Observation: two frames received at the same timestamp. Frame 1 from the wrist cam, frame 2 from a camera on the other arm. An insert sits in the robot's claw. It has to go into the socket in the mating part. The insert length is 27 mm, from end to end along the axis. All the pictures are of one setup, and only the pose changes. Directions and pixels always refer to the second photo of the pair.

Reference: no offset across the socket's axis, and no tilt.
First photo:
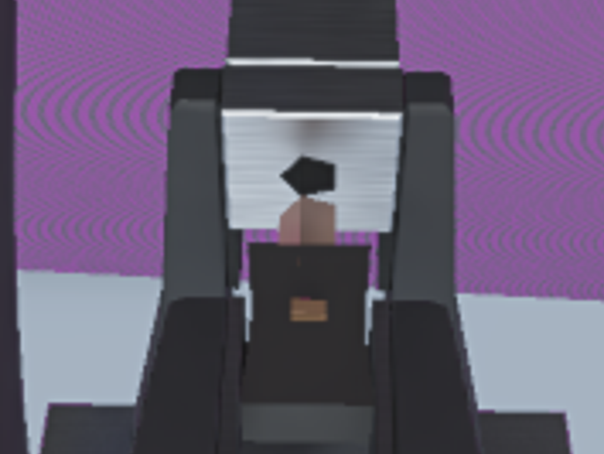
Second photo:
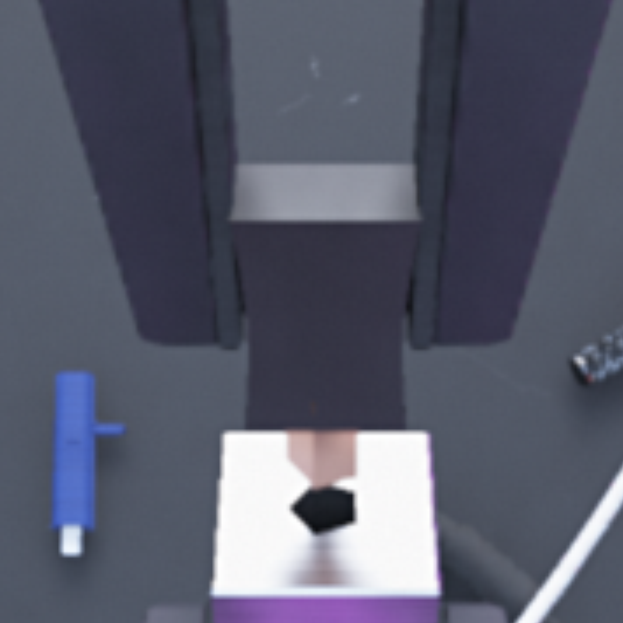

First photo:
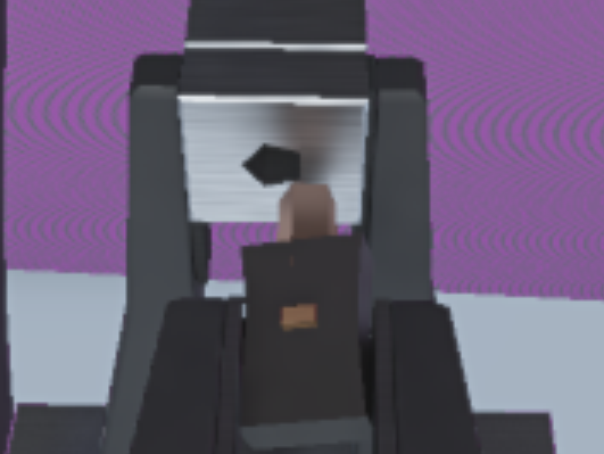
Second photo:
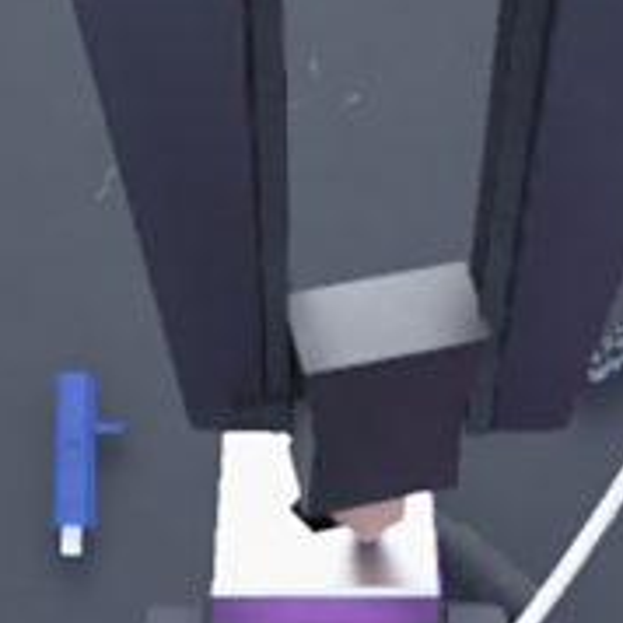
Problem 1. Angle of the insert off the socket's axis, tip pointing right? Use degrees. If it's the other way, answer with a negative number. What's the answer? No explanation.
-1
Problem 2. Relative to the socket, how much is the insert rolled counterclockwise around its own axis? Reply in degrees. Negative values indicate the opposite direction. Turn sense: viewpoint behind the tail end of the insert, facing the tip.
14
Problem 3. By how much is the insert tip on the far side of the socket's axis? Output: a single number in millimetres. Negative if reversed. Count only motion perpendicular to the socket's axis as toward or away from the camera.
-2.2
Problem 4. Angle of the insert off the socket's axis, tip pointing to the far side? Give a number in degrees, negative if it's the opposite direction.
12
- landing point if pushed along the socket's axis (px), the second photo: x=367, y=527
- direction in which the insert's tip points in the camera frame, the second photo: [-0.02, 0.44, 0.90]

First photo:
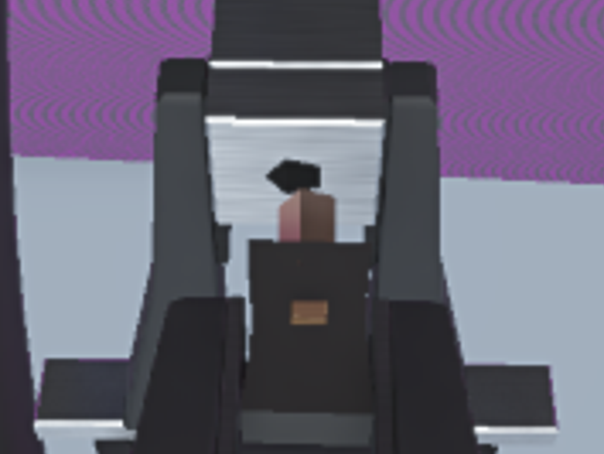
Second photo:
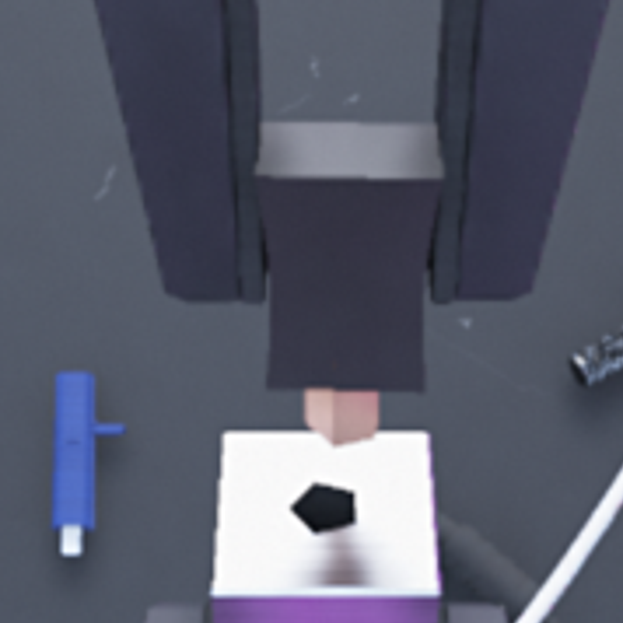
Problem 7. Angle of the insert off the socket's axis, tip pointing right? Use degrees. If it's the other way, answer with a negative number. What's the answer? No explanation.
0
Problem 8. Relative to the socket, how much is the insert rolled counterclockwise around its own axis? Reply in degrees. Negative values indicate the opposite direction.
-2
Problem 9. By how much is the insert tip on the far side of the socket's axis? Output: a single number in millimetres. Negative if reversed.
3.6
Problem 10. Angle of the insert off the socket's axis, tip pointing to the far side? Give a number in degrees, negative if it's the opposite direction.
0
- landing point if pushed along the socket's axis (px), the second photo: x=344, y=478
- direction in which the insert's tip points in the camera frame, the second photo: [0.00, 0.62, 0.78]

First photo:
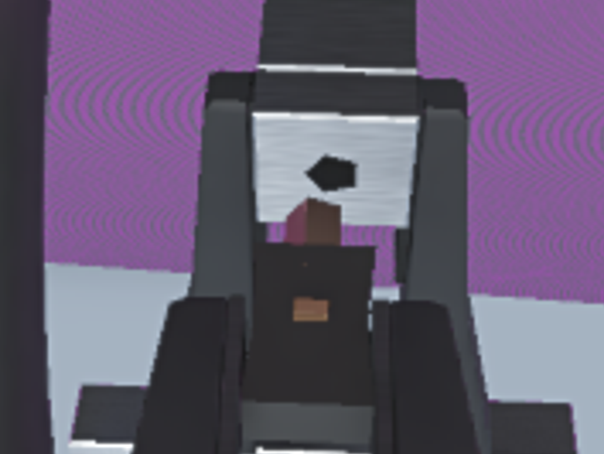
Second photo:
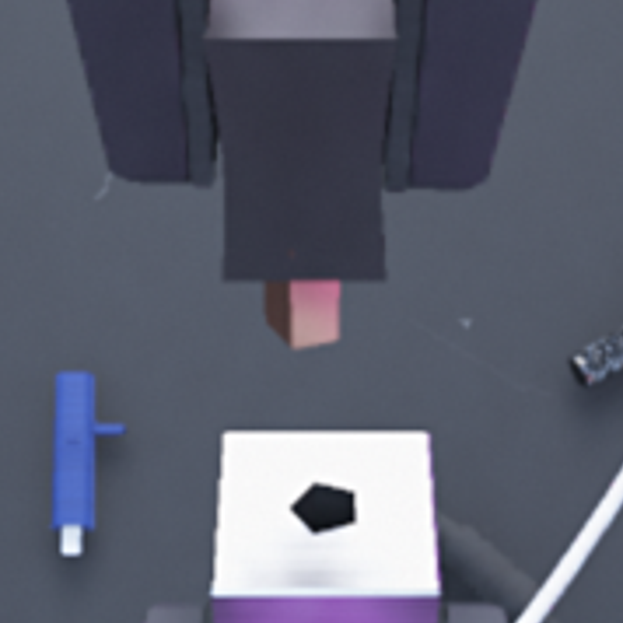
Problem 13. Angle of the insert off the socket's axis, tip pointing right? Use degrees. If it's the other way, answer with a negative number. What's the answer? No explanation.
0
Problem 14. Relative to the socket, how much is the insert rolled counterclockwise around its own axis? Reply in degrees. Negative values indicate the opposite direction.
0
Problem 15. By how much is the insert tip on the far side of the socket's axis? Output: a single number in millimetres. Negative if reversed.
8.1
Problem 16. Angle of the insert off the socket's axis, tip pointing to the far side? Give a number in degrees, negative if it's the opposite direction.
-1
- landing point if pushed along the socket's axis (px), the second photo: x=307, y=443
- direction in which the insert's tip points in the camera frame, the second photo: [0.00, 0.63, 0.78]

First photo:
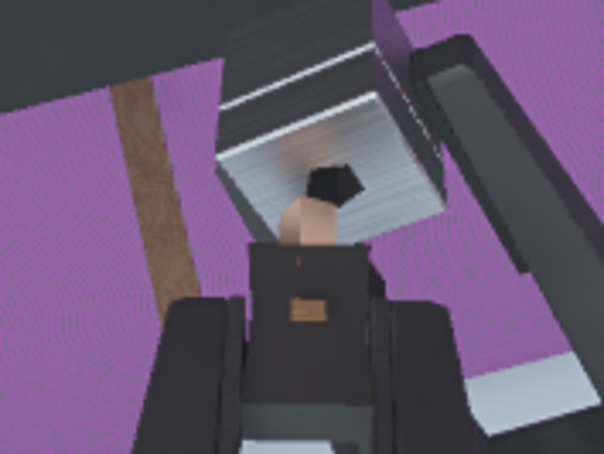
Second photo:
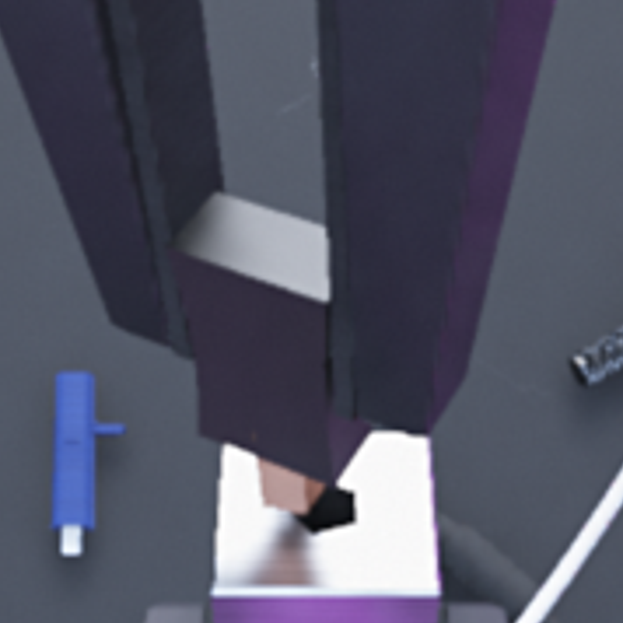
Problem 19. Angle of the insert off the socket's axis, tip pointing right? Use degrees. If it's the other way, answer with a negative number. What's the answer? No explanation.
2
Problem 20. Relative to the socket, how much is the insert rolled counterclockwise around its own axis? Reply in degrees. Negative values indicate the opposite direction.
-28
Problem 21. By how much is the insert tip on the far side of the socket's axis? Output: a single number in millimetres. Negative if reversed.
-0.2
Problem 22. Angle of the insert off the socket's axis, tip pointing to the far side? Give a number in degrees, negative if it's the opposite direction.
3
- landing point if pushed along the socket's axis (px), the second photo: x=290, y=509
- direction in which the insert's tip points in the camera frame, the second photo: [0.04, 0.58, 0.82]
